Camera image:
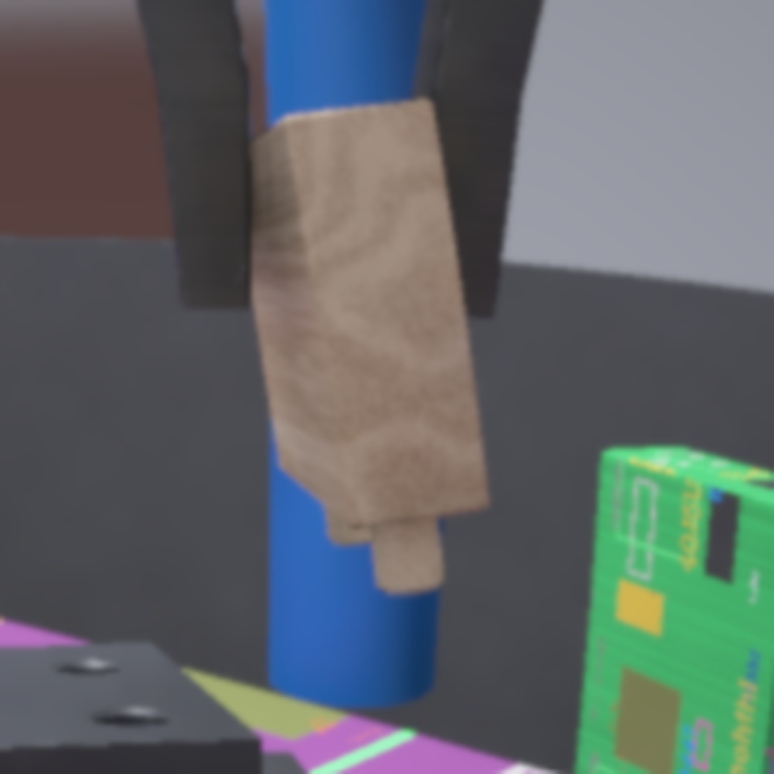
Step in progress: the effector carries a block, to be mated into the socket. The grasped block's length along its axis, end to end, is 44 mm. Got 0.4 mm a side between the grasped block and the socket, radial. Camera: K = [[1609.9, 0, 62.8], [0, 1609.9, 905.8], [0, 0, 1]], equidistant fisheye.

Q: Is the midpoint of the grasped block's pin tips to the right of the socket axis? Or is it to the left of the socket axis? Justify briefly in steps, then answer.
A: Leading end at [382, 562], socket at [108, 690]
Gap along the axis ≈ 12.5 mm
Pushed straight in, it lands at [378, 683]
Its miss has a component of 270.6 px right
Scale that way ≈ 9.97 px/mm
Offset = 270.6 / 9.97 = 27.1 mm
So: Right

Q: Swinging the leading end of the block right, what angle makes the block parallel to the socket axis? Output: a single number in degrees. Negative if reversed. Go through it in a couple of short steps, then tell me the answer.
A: Leading end at [382, 562]
30 mm back along its center line: [339, 267]
If it were straight, that would be at [387, 265]
The difference has a component of 49.1 px left
At about 10.15 px/mm, that's 49.1 / 10.15 = 4.8 mm
Its tail end leans asin(4.8 / 30) = 9° that way, so its leading end points right
So: -9

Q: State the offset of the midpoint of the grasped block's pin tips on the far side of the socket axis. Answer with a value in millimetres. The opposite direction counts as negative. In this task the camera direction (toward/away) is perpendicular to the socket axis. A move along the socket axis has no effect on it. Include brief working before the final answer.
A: Leading end at [382, 562], socket at [108, 690]
Gap along the axis ≈ 12.5 mm
Pushed straight in, it lands at [378, 683]
Its miss has a component of 13.3 px to the far side
Scale that way ≈ 1.81 px/mm
Offset = 13.3 / 1.81 = 7.3 mm
So: 7.3

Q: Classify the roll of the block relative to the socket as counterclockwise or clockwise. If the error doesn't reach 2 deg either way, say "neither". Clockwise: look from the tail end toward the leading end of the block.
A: Clockwise

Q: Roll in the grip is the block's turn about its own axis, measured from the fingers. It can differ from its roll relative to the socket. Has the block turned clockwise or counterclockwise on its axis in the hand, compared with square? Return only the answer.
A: Counterclockwise

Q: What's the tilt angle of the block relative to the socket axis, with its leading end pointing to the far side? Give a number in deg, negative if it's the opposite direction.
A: 5
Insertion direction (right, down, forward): [0.01, 0.95, 0.31]
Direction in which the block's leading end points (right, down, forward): [0.18, 0.91, 0.38]
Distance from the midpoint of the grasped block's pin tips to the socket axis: 28.1 mm
